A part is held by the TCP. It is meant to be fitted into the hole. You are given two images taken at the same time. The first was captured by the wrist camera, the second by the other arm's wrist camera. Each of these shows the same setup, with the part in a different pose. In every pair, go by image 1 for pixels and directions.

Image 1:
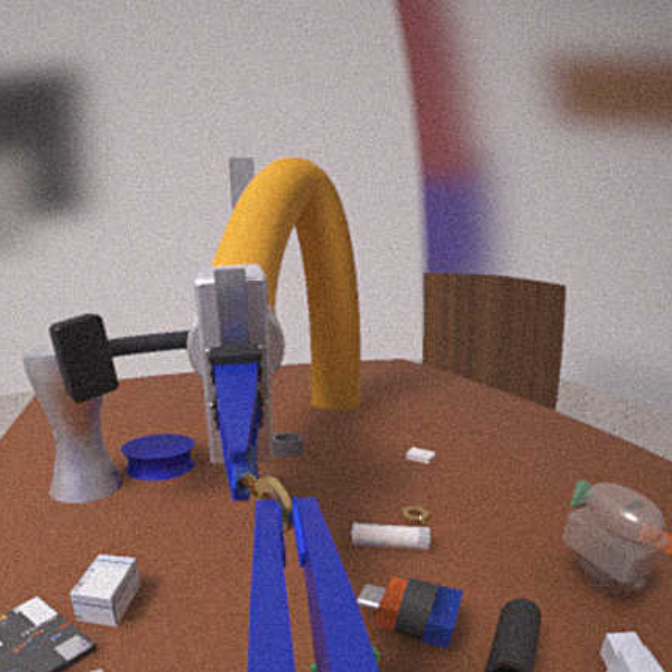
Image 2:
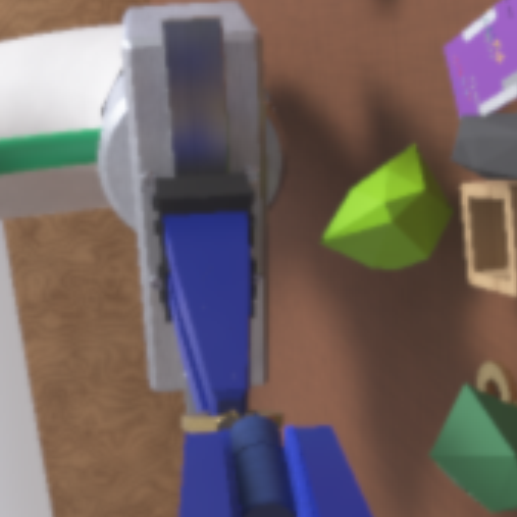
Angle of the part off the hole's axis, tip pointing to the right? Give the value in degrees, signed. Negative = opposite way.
-30.4
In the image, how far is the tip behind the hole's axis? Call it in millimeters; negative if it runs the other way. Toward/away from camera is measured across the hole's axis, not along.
-4.5

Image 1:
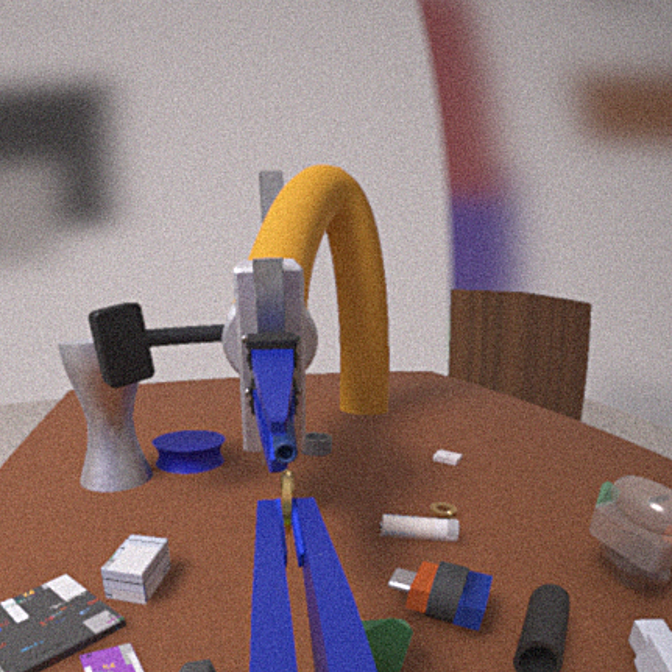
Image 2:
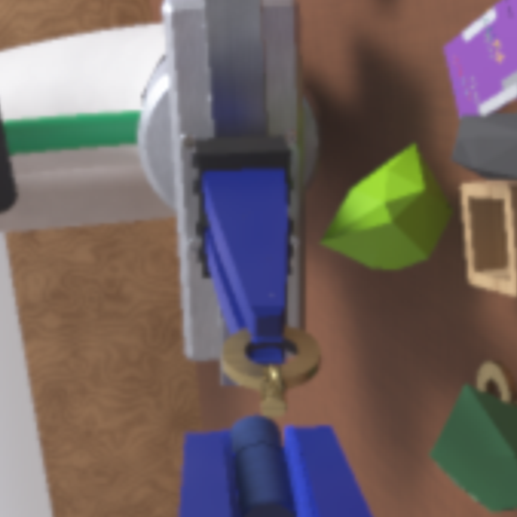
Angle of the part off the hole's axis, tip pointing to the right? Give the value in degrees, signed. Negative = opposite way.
3.0
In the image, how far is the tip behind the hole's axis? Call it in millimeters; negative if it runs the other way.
4.5

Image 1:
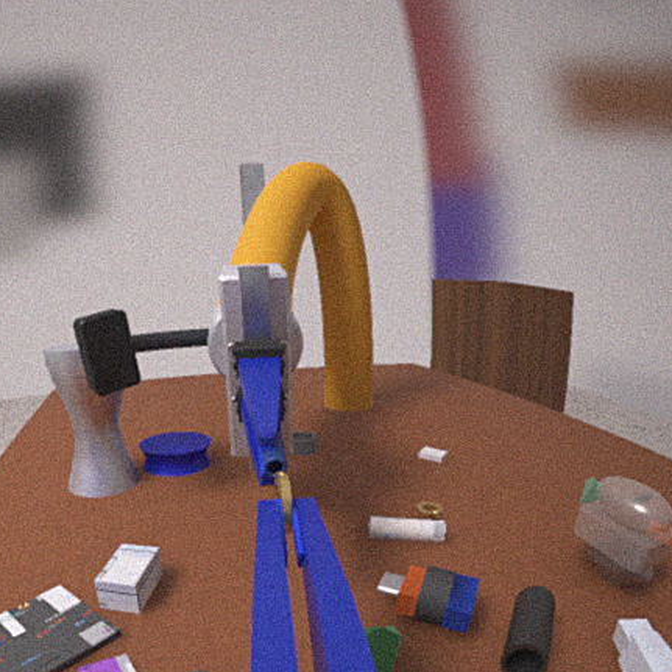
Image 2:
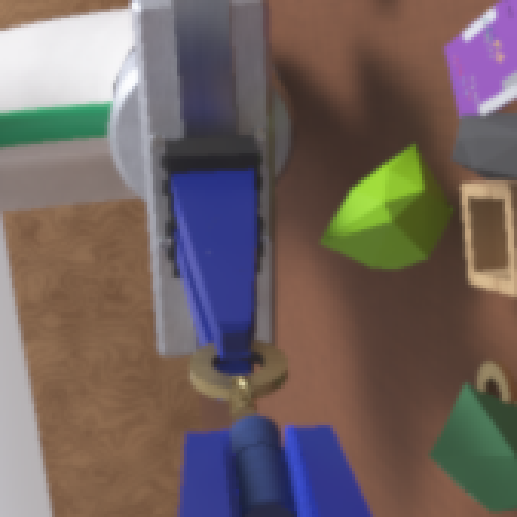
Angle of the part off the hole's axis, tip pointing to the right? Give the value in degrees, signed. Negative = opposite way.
-0.8
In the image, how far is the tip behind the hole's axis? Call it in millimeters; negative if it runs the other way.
-1.0

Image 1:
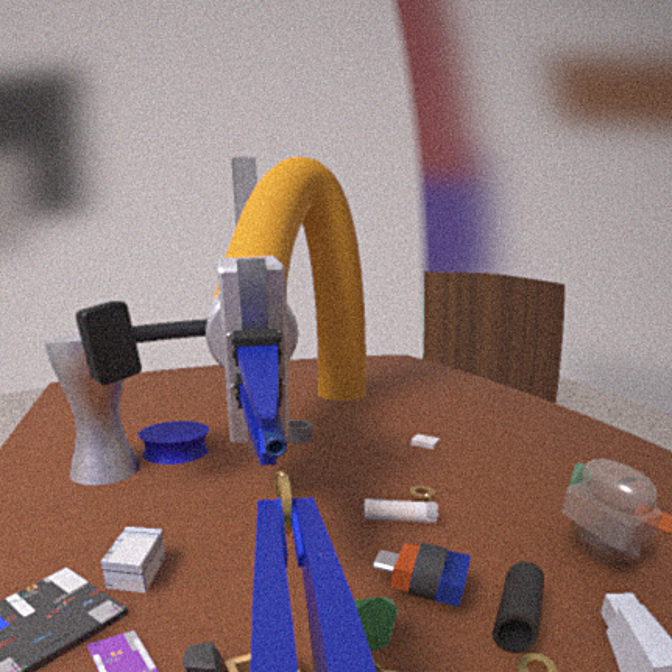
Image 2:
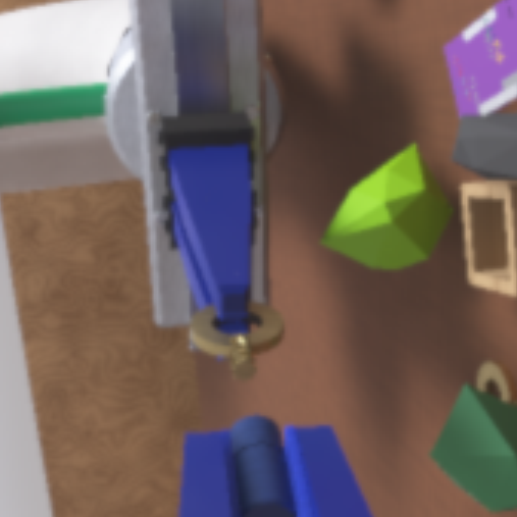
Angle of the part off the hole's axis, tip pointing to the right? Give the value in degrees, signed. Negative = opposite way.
0.0
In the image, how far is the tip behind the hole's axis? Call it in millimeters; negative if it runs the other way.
0.0
